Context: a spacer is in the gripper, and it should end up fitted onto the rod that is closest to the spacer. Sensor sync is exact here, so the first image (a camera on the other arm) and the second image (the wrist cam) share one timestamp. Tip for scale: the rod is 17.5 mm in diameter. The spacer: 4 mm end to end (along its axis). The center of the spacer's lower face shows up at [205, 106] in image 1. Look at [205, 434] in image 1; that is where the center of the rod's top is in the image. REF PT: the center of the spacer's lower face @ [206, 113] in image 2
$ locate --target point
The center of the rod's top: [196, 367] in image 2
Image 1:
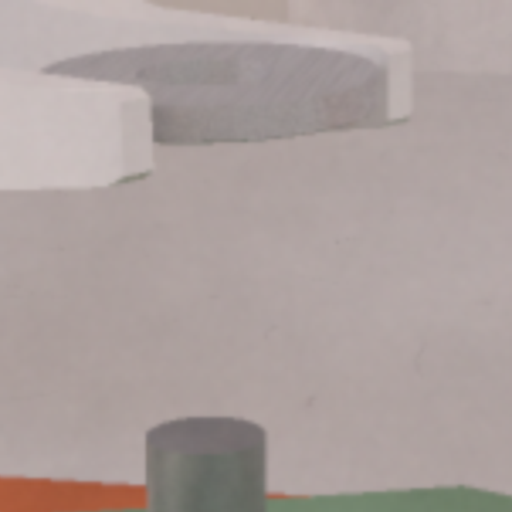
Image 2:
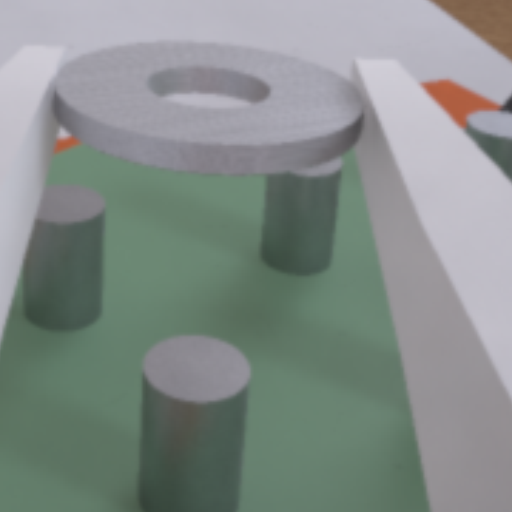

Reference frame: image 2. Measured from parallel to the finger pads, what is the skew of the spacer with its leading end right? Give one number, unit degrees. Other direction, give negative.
-2

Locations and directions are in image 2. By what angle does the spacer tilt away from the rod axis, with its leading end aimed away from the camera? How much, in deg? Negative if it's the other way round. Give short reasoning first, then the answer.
Leading end at [206, 113]
10 mm back along its center line: [211, 49]
If it were straight, that would be at [209, 50]
The difference has a component of 1.0 px away from the camera
At about 2.26 px/mm, that's 1.0 / 2.26 = 0.4 mm
Its top leans asin(0.4 / 10) = 2° that way, so its leading end points toward the camera
Answer: -2

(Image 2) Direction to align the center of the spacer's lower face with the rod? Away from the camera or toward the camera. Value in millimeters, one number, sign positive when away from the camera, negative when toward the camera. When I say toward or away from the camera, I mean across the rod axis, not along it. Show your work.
Image 2: leading end at [206, 113], rod at [196, 367]
Image 1: leading end at [205, 106], rod at [205, 434]
Let g be the gap along the axis, d the offset away from image 2's camera, and s the offset to the right in image 2
s ≈ -0.9 mm
In image 2 it looks 36.1 mm out along the axis: 0.81 g + 0.59 d = 36.1
In image 1 it looks 42.9 mm out along the axis: 0.95 g - 0.22 d - 0.22 s = 42.9
Solving: g = 44.9 mm, d = -0.4 mm
Answer: 0.4
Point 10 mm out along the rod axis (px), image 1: [204, 366]
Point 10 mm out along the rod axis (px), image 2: [199, 314]
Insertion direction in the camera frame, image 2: [-0.03, 0.94, 0.34]
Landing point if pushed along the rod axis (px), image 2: [191, 367]
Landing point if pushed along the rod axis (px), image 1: [208, 433]

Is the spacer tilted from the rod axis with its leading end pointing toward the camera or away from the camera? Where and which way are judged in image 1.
Away

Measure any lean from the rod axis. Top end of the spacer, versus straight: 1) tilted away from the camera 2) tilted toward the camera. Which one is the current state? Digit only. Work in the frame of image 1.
2
